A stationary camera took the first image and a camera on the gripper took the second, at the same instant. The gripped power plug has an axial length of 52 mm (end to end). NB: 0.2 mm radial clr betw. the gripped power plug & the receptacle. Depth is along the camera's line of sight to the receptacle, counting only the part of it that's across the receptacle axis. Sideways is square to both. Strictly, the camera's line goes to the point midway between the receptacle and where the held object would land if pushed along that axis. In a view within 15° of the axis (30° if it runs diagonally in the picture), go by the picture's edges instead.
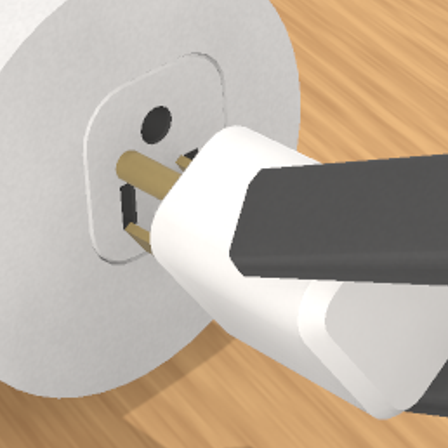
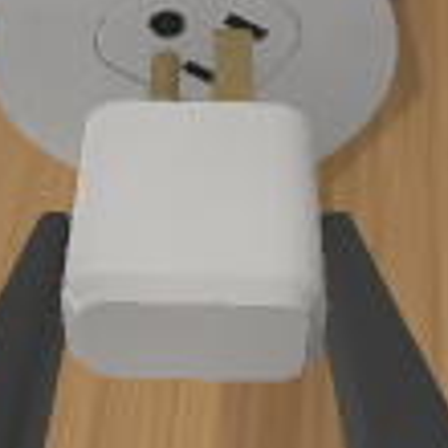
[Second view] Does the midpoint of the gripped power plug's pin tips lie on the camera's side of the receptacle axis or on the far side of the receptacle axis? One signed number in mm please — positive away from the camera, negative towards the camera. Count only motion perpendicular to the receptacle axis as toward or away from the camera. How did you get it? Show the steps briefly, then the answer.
The second view: leading end at (201, 58), receptacle at (197, 38)
The first view: leading end at (145, 184), receptacle at (158, 159)
Let g be the gap along the axis, d the offset away from the second view's camera, and s the offset to the right in the second view
s ≈ 0.6 mm
In the second view it looks 3.3 mm out along the axis: 0.69 g + 0.73 d = 3.3
In the first view it looks 4.2 mm across the axis (down is positive): 0.97 d + 0.24 s = 4.2
Solving: g = 0.4 mm, d = 4.2 mm
Final answer: 4.2
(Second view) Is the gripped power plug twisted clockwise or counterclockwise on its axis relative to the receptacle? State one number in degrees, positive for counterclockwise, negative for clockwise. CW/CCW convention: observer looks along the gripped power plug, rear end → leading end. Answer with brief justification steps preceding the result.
Across its leading end, its midline runs from (152, 57) to (250, 59)
Matched to the receptacle, that would run from (159, 38) to (241, 78)
So it's rolled about 33° counterclockwise
Final answer: 33
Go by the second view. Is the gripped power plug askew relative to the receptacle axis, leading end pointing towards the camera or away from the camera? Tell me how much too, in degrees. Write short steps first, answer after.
If it were straight, the gripped power plug would be seen about 44° from end-on
It's seen about 44° from end-on
Its rear end leans 44 - 44 = 0°
Final answer: 0 degrees
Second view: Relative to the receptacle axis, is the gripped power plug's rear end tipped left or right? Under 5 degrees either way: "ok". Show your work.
Leading end at (201, 58)
50 mm back along its center line: (193, 327)
If it were straight, that would be at (201, 329)
The difference has a component of 7.8 px left
At about 7.72 px/mm, that's 7.8 / 7.72 = 1.0 mm
Its rear end leans asin(1.0 / 50) = 1° that way, so its leading end points right
Final answer: ok
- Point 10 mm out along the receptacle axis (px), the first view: (203, 183)
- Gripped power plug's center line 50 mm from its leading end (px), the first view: (387, 311)
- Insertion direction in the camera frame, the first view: [-0.68, -0.32, 0.66]
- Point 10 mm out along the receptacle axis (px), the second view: (197, 82)
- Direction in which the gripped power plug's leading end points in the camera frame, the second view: [0.03, -0.63, 0.77]
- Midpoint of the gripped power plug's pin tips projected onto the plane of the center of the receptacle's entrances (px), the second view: (201, 57)
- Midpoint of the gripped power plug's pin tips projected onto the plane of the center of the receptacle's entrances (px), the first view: (143, 183)
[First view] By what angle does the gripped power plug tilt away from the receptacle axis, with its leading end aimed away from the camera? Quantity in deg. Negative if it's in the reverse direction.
1
